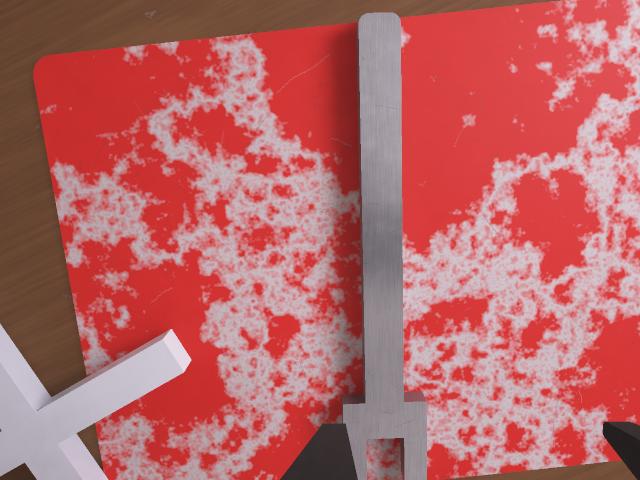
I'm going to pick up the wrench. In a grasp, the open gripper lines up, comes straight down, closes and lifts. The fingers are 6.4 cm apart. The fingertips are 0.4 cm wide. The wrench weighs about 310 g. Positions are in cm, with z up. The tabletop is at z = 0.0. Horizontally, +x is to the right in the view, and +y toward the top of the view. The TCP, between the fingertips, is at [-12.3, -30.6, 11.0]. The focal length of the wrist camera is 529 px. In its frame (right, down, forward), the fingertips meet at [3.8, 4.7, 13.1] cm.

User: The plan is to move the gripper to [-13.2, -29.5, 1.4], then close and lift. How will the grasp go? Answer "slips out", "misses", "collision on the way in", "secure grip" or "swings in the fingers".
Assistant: misses

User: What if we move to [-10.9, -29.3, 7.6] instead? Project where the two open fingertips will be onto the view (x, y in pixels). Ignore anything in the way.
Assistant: [385, 333] and [592, 332]

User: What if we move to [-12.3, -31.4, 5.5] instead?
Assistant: [334, 373] and [515, 372]
